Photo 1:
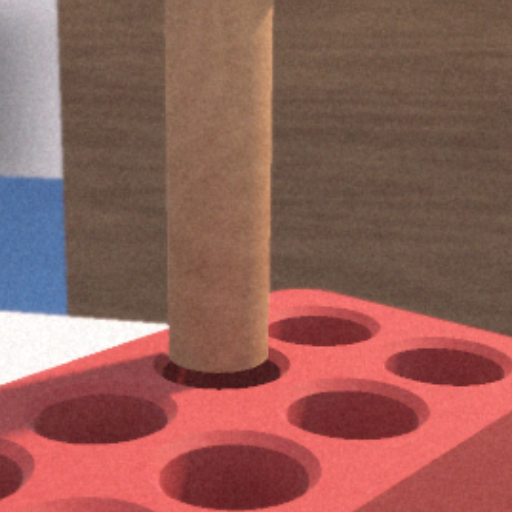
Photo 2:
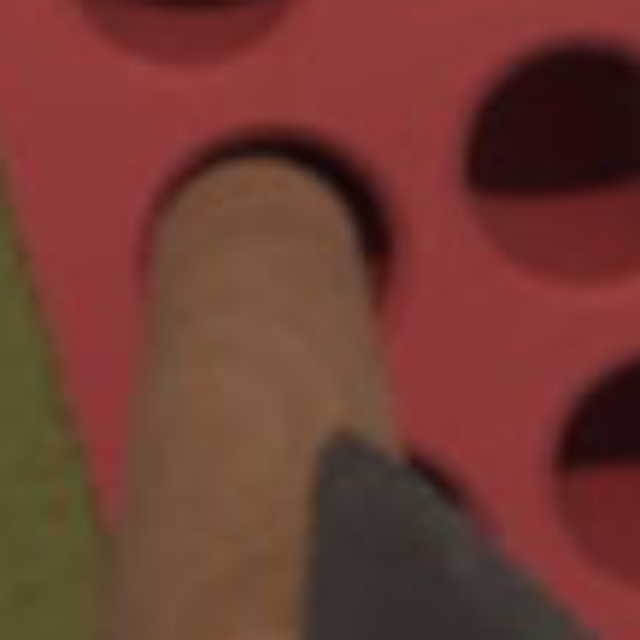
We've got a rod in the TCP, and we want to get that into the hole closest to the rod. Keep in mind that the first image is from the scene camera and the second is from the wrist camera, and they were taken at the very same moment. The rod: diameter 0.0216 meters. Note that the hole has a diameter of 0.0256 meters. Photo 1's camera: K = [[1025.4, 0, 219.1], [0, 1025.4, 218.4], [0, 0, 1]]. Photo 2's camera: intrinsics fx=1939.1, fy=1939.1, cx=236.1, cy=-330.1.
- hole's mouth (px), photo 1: (221, 363)
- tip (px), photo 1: (218, 353)
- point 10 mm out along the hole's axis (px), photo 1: (221, 318)
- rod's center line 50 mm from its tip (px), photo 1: (218, 124)
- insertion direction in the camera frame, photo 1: [0.00, 0.97, 0.23]
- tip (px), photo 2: (256, 263)
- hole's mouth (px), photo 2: (275, 262)
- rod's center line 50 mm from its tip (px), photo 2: (263, 456)
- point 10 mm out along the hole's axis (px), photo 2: (276, 292)
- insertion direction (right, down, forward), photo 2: [0.00, 0.00, 1.00]
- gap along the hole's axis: 1.4 mm
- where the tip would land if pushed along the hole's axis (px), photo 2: (256, 259)
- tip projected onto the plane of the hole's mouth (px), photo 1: (218, 359)

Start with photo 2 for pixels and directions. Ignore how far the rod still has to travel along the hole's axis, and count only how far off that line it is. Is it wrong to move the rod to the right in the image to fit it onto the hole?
No
